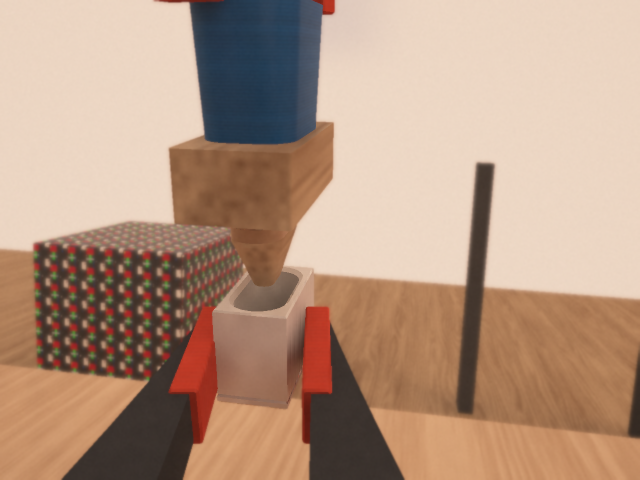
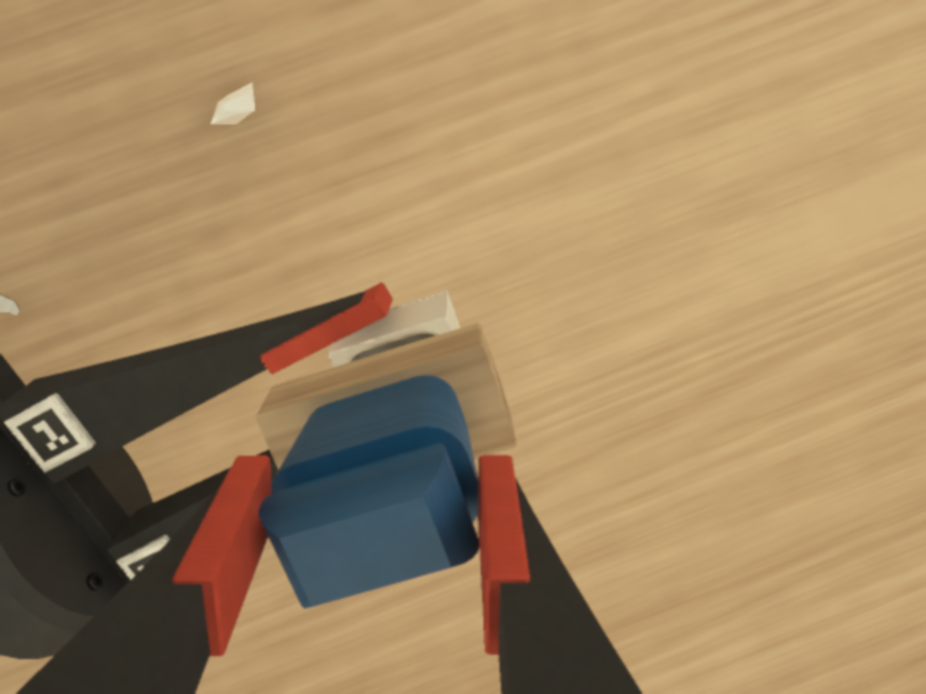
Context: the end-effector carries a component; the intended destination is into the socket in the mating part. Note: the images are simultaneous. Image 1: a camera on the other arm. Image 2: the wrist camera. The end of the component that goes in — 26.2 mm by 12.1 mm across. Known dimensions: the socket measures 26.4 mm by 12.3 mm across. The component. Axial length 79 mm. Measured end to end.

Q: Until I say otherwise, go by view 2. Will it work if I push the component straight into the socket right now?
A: Yes. It's lined up and straight, so push it straight in.

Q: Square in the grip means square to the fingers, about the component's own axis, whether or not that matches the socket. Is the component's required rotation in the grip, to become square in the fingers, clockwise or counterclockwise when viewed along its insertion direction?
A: Clockwise

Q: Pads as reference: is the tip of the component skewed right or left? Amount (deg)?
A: 0°
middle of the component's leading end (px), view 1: (267, 278)
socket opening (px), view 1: (267, 286)
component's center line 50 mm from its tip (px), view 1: (262, 64)
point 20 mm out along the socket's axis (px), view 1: (266, 208)
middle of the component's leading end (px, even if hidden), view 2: (397, 369)
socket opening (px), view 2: (398, 365)
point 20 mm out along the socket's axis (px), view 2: (392, 397)
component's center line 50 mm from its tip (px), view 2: (381, 465)
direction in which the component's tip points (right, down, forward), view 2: [-0.01, -0.34, 0.94]
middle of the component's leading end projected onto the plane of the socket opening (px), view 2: (398, 365)
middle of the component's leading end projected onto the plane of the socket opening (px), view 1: (267, 286)
